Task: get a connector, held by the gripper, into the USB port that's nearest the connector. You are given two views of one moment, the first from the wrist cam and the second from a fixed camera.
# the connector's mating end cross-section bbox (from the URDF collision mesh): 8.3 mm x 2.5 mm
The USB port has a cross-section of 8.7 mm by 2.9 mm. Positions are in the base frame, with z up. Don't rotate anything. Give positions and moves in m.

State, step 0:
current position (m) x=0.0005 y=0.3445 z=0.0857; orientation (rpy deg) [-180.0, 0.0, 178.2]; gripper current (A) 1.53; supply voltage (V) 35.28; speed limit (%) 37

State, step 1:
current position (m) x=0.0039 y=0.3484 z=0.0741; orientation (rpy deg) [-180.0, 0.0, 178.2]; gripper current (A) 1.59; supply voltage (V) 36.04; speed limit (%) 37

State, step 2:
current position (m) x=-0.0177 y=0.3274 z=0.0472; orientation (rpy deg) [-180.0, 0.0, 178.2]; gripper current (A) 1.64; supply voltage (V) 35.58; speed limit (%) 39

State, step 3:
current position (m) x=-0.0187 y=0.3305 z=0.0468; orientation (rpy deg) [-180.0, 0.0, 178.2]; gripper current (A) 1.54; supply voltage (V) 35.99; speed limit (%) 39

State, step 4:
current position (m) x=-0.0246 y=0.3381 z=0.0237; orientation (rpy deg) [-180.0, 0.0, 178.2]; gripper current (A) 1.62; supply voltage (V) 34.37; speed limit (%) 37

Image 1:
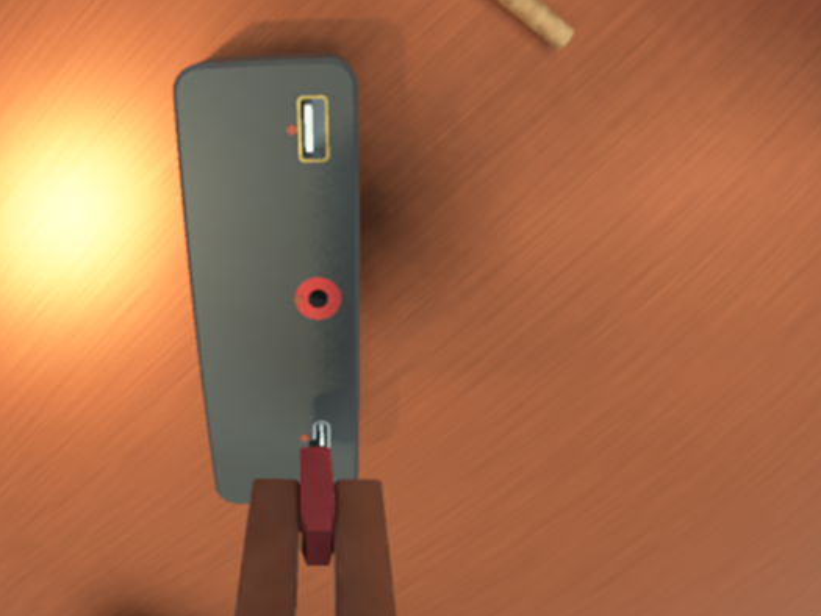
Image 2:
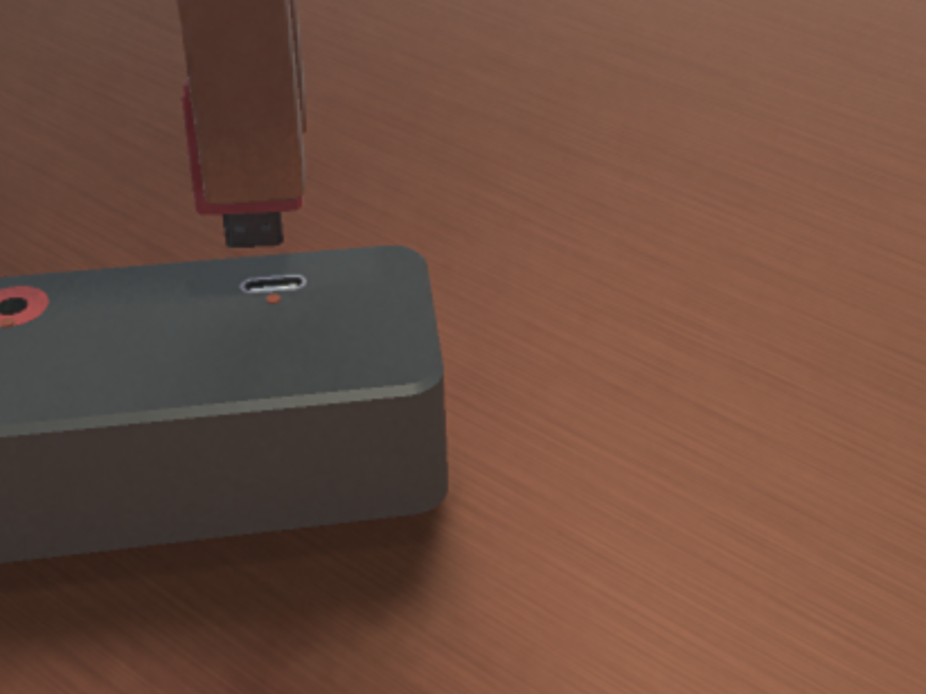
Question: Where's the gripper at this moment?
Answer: x=-0.0246 y=0.3381 z=0.0237
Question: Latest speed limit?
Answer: 37%
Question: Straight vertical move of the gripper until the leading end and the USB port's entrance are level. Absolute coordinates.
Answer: x=-0.0246 y=0.3381 z=0.0151
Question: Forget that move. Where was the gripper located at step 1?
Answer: x=0.0039 y=0.3484 z=0.0741
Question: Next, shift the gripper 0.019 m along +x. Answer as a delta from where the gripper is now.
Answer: x=0.0190 y=0.0000 z=0.0000
